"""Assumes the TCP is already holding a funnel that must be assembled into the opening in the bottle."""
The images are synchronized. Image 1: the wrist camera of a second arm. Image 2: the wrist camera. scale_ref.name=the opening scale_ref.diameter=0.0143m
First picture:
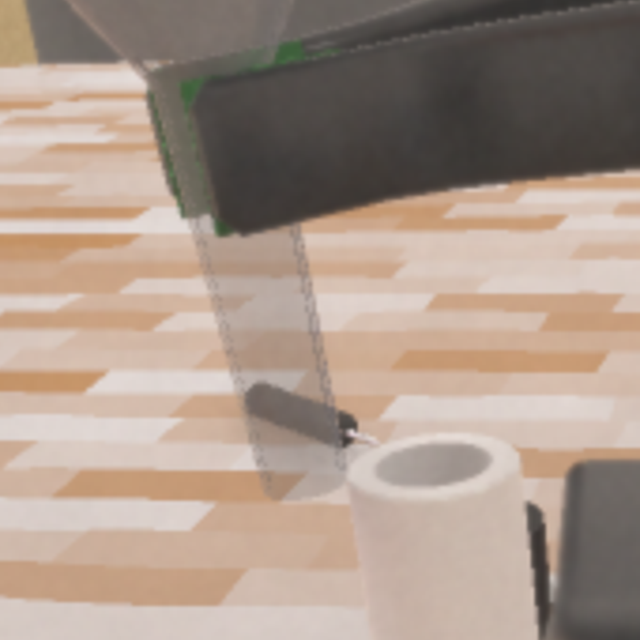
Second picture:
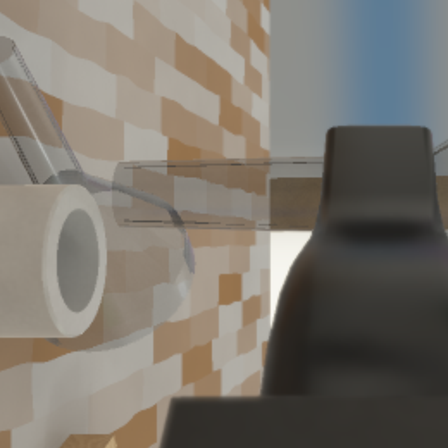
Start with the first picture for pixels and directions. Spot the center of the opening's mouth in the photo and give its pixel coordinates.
(433, 464)

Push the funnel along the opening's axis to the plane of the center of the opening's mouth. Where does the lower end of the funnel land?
(308, 494)

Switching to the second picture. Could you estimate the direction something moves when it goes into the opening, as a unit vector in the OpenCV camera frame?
[-1.00, 0.01, 0.07]

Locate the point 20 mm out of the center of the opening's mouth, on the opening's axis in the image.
(221, 259)

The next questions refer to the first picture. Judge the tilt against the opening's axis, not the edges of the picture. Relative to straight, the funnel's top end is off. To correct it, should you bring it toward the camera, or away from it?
toward

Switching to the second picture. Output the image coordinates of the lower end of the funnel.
(121, 194)

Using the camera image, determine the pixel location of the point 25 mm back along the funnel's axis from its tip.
(285, 194)

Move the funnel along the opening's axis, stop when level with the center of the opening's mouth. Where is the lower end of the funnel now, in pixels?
(112, 194)

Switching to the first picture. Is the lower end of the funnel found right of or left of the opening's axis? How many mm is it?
Left, 15 mm

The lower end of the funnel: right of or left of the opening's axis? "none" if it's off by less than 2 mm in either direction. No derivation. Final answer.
Left

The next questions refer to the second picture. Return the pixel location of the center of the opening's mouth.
(78, 260)

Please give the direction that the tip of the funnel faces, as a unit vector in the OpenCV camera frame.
[-1.00, 0.00, 0.00]

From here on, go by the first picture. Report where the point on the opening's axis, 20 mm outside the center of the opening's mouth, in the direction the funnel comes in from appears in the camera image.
(412, 302)

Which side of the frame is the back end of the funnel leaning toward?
Left

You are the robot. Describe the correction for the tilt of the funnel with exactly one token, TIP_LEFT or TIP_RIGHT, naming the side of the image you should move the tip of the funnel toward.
TIP_LEFT

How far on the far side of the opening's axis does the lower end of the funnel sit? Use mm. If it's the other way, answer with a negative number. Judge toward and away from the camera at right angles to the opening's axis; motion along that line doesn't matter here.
-5

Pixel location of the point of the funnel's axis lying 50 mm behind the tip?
(202, 39)

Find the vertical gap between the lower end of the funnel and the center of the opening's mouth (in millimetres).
1 mm

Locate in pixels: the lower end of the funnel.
(306, 484)

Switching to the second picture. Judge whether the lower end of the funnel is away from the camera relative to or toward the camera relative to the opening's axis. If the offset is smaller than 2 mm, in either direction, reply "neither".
Away

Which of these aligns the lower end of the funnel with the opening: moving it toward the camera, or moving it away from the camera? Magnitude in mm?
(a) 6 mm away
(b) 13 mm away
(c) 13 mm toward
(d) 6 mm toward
c

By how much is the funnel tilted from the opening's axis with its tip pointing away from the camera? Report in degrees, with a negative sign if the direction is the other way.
-4.2

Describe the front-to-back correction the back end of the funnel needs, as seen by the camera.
Leaning toward the camera
